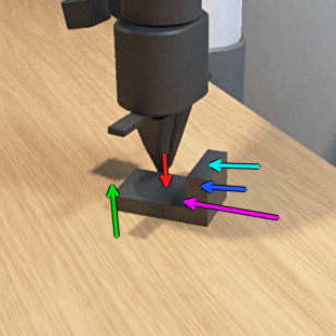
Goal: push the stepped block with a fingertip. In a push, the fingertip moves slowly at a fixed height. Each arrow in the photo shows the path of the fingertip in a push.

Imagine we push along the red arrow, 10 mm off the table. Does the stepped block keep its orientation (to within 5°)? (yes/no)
no
